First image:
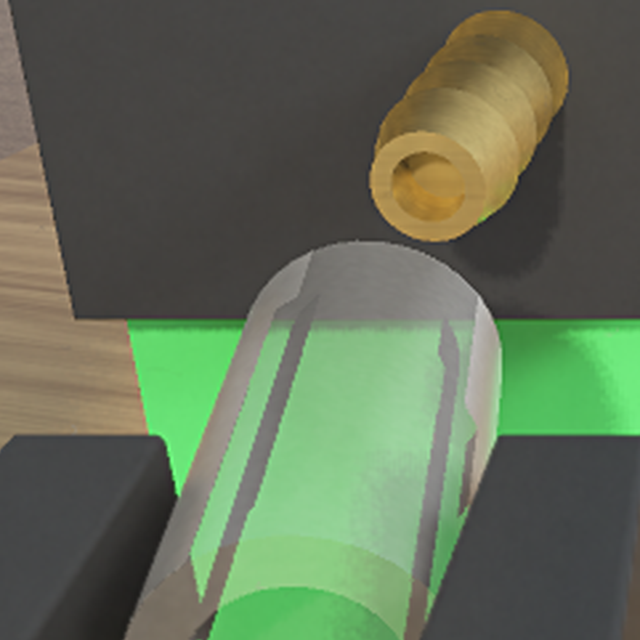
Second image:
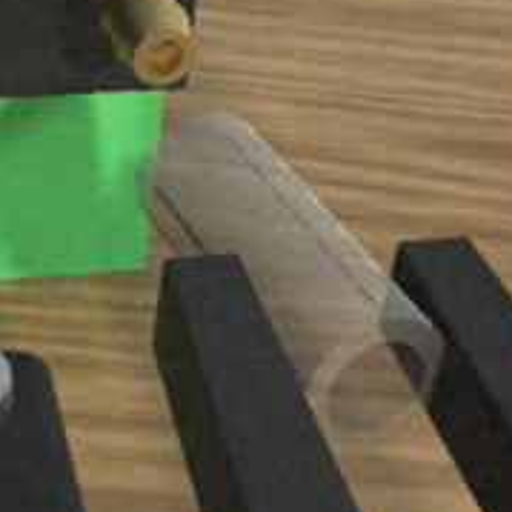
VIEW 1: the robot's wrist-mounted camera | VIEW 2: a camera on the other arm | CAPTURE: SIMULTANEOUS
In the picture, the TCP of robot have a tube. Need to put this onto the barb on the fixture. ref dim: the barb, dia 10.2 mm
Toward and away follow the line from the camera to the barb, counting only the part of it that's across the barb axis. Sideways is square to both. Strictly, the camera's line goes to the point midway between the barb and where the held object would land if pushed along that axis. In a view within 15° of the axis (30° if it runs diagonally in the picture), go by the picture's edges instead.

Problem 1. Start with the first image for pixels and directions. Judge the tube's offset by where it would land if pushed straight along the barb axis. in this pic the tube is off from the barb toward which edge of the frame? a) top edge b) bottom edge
b

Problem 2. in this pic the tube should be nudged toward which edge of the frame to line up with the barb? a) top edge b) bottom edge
a

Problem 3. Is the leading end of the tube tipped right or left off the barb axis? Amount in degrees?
Left, 9°

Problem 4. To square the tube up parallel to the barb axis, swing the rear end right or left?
Left

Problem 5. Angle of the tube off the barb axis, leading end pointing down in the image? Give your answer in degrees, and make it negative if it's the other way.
1
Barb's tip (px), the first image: (428, 187)
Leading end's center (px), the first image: (374, 358)
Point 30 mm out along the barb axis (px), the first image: (309, 364)
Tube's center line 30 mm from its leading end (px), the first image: (320, 589)
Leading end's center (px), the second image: (197, 170)
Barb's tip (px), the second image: (164, 57)
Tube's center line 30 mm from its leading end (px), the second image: (327, 327)
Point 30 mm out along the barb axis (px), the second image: (239, 195)
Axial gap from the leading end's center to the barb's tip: 16.9 mm
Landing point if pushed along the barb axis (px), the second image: (158, 95)
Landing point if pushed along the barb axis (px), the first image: (433, 260)

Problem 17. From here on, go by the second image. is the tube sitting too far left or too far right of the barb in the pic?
too far left
